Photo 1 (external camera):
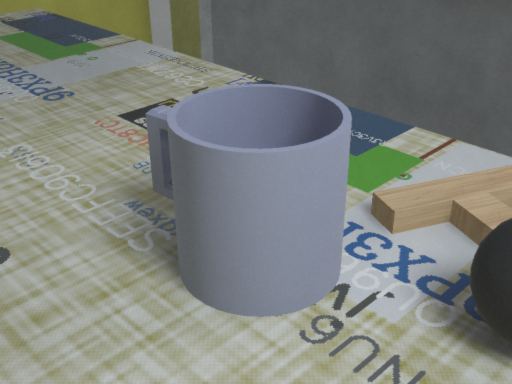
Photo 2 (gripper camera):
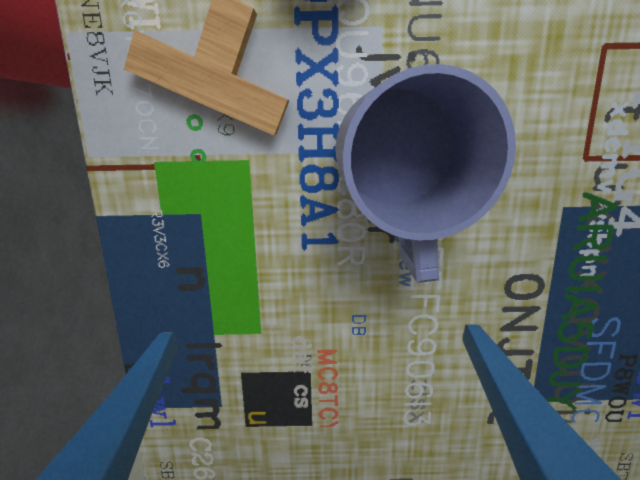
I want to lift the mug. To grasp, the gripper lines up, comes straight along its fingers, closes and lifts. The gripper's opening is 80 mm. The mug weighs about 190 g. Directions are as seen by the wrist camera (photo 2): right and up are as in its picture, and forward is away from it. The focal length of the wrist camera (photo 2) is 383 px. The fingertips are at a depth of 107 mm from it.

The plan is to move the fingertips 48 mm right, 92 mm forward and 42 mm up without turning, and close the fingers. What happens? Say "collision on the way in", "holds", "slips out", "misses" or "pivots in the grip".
holds
